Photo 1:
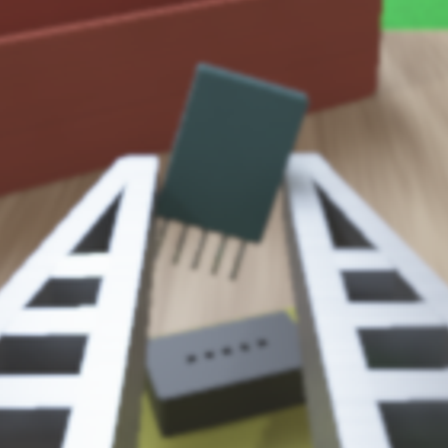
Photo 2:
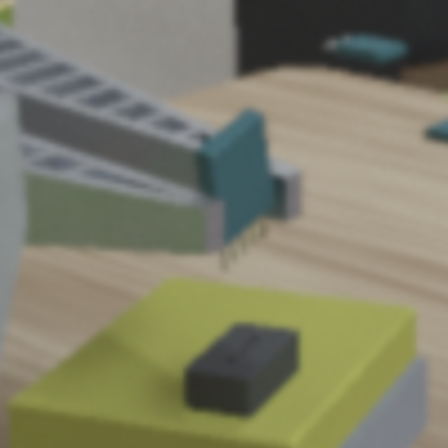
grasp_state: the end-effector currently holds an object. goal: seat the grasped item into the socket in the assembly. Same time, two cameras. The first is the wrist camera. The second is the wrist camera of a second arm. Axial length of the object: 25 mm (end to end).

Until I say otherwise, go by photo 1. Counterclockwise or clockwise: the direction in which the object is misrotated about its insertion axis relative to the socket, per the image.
clockwise
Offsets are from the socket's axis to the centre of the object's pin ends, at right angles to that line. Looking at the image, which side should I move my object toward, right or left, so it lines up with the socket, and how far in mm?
Right, 4 mm
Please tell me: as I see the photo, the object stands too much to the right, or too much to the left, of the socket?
Too much to the left
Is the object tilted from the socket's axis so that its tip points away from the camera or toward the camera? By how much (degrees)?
Toward, 10.0 degrees
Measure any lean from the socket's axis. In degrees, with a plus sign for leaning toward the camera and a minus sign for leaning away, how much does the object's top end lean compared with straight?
-10.0°
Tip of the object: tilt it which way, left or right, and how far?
18.4° to the right
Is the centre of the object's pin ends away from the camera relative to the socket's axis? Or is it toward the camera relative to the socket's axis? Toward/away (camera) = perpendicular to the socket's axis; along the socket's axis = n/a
Toward
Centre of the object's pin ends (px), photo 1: [193, 269]
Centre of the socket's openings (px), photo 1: [227, 351]
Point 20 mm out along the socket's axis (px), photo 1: [224, 225]
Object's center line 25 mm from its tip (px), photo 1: [253, 83]
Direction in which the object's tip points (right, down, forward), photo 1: [-0.29, 0.93, 0.23]
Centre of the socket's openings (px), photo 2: [242, 349]
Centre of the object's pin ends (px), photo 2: [244, 252]
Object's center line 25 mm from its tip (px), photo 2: [229, 132]
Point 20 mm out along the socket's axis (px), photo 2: [239, 234]
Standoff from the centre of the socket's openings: 15 mm
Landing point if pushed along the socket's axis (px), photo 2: [247, 338]
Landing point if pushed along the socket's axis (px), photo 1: [197, 363]
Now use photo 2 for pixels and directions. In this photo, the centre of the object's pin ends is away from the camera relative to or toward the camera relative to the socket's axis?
Away
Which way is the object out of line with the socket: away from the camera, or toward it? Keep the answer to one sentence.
It is out of line away from the camera.
